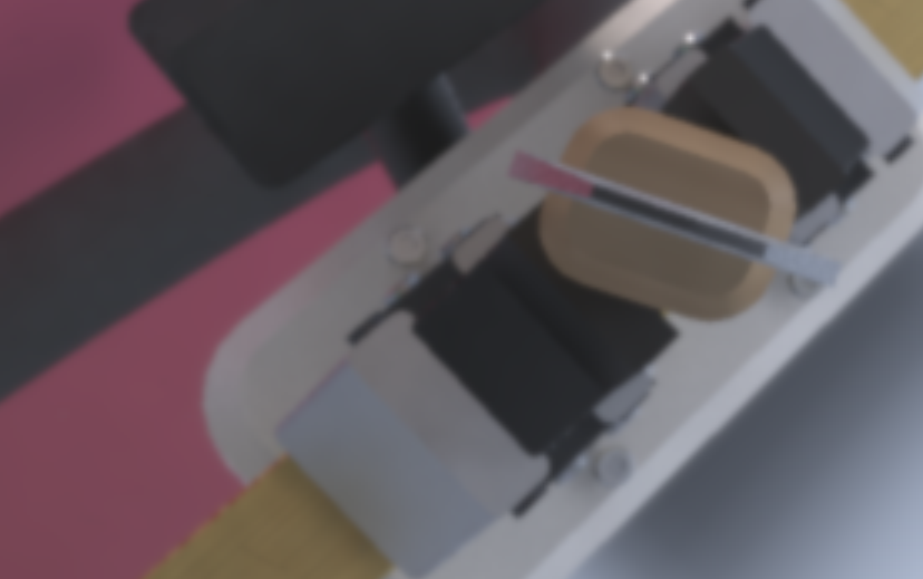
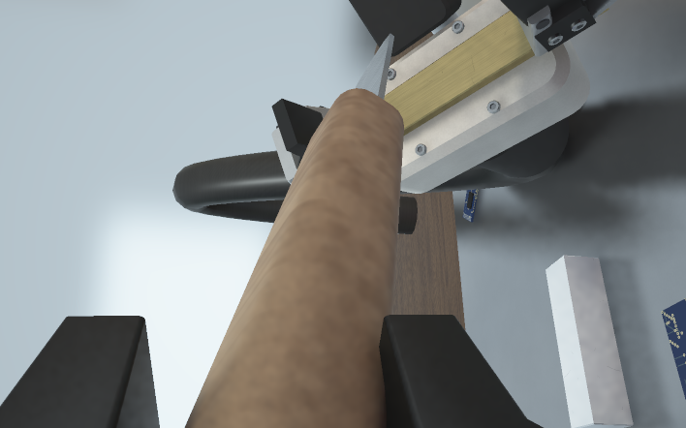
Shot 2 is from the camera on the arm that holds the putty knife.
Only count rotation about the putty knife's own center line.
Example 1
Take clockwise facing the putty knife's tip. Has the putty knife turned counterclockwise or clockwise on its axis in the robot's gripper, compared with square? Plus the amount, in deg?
counterclockwise, 27°

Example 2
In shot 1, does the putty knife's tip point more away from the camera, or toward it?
toward

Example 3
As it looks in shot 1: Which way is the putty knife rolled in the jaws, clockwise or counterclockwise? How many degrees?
counterclockwise, 27°

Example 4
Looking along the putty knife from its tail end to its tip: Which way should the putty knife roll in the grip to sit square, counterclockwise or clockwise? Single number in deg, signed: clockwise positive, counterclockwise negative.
-27
